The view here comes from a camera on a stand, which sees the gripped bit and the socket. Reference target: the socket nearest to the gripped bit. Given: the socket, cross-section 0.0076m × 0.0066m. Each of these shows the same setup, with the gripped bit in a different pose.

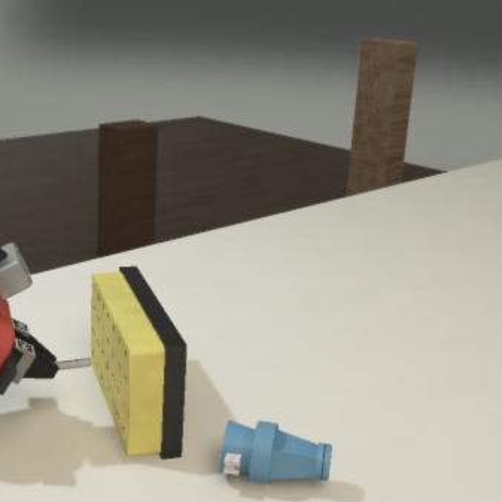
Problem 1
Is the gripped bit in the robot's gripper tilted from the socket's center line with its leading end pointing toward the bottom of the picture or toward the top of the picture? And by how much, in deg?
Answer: up, 2°
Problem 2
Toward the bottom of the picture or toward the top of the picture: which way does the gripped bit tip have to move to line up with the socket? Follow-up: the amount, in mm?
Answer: up, 4.2 mm
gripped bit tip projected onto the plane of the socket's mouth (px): (113, 359)
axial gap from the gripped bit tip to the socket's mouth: 17.8 mm

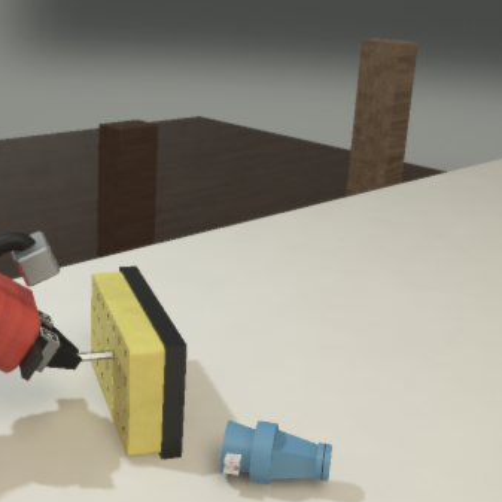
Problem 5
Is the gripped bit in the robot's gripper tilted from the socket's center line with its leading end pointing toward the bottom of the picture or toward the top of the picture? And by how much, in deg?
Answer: 0°
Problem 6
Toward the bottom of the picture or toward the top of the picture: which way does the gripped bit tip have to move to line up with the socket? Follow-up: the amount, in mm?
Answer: 0.0 mm
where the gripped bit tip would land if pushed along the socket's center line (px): (113, 354)
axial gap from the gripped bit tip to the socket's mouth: 0.5 mm

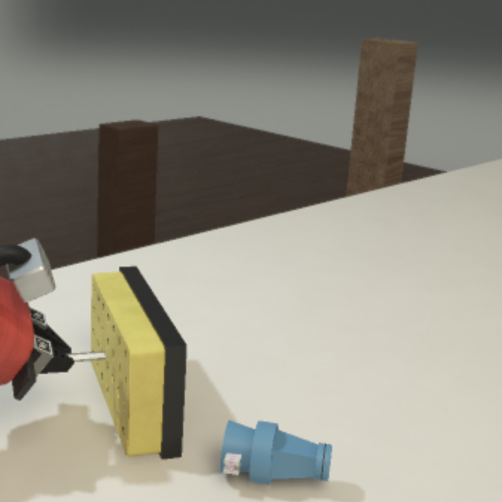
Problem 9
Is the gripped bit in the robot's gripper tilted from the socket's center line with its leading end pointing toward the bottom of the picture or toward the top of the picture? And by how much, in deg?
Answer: 0°
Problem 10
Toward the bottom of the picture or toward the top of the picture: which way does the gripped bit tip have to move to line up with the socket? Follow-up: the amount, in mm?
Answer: 0.0 mm
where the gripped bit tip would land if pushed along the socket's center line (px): (113, 354)
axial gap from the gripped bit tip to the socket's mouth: 6.4 mm

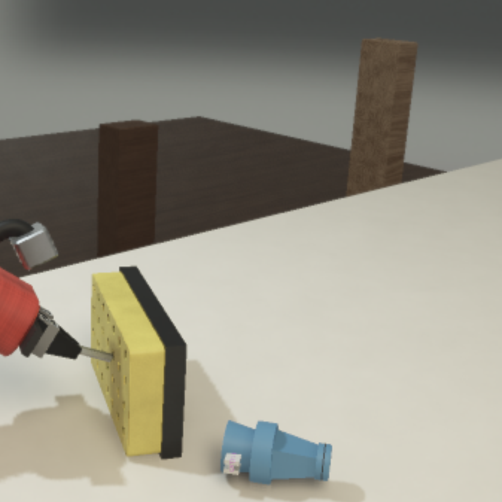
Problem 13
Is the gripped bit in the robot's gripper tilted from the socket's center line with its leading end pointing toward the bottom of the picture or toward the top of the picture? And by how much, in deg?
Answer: down, 19°
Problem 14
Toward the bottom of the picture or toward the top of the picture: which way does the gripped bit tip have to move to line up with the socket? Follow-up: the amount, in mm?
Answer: up, 2.8 mm
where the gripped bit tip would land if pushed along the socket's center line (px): (112, 358)
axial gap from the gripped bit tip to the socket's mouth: 1.1 mm

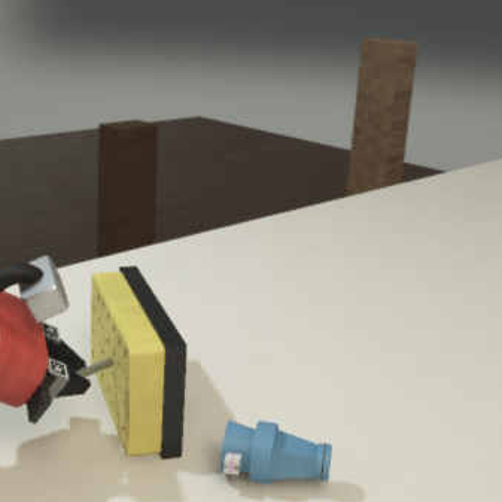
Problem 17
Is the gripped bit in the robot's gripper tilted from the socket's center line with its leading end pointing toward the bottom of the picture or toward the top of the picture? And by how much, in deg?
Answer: up, 14°
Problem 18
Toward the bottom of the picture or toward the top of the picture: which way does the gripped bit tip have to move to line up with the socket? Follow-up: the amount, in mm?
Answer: up, 5.1 mm
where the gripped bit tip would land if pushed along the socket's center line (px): (114, 361)
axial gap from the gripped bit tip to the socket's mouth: 2.3 mm

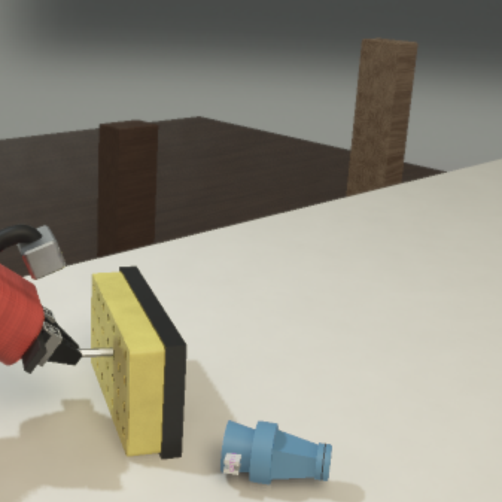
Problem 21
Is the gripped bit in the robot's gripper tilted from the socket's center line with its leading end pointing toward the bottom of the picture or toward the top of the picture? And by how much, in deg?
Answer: down, 2°
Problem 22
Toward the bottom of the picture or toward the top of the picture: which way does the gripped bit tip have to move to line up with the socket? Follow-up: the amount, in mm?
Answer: down, 2.1 mm
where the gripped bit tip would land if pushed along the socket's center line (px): (113, 351)
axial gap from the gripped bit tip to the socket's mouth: 0.3 mm
